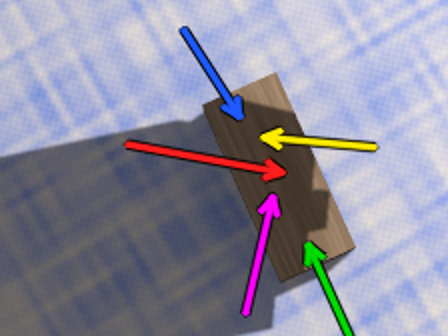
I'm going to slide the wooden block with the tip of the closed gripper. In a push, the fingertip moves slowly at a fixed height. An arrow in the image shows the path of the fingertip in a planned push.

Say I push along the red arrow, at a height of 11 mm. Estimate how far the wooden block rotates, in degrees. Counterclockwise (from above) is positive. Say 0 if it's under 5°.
-30
